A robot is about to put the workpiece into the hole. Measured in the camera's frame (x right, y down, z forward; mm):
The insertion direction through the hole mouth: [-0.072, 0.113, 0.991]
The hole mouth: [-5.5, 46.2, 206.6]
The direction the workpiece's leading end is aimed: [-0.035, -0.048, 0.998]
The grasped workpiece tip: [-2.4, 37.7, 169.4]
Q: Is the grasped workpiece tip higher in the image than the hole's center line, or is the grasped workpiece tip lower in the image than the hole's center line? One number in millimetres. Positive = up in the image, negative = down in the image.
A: 4.2

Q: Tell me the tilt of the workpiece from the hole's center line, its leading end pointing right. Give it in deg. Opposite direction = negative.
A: 2

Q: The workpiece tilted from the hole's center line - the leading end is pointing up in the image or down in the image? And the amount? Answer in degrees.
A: 9° up
